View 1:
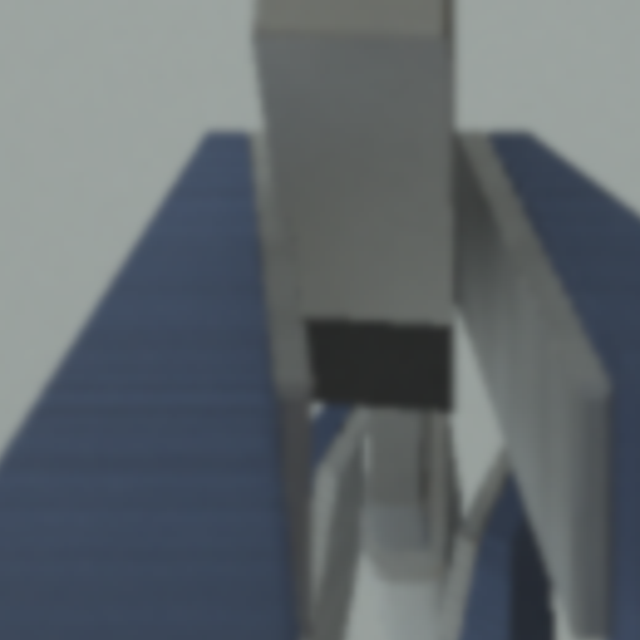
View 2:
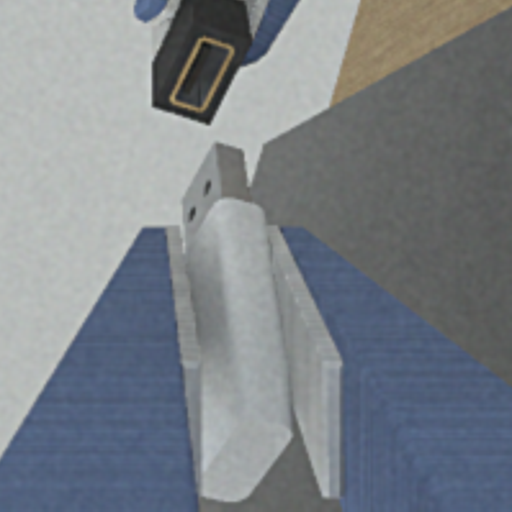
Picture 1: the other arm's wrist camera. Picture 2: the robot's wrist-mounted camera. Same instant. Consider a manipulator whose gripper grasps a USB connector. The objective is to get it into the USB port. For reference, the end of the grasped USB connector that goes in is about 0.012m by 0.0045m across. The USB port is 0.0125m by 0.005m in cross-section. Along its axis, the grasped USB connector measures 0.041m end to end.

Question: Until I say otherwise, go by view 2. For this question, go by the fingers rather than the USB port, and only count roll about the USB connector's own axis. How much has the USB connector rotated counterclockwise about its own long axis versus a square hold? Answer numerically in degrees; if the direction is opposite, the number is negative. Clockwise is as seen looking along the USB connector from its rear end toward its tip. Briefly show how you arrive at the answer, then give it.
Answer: Across its tip, its midline runs from (197, 170) to (226, 178)
Square in the fingers, that would run from (195, 174) to (228, 174)
So it's rolled about 21° clockwise
=> -21
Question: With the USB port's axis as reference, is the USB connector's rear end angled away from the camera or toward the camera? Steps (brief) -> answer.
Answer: Tip at (211, 174)
30 mm back along its center line: (232, 364)
If it were straight, that would be at (228, 350)
The difference has a component of 15.3 px away from the camera
At about 6.33 px/mm, that's 15.3 / 6.33 = 2.4 mm
Its rear end leans asin(2.4 / 30) = 5° that way, so its tip points toward the camera
=> away
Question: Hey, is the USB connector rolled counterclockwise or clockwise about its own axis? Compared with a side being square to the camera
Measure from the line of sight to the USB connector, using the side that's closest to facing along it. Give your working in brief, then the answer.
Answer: Across its tip, its midline runs from (197, 170) to (226, 178)
Square to the camera, that would run from (195, 175) to (227, 172)
So it's rolled about 28° clockwise
=> clockwise
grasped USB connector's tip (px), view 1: (394, 425)
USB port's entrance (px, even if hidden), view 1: (383, 283)
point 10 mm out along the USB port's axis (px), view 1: (387, 345)
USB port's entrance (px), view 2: (201, 75)
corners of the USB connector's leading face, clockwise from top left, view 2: (214, 139), (244, 148), (209, 207), (180, 199)
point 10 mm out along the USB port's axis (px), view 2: (205, 112)
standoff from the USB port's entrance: 24.4 mm
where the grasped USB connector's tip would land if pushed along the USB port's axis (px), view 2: (202, 75)
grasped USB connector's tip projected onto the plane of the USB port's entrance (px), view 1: (385, 283)
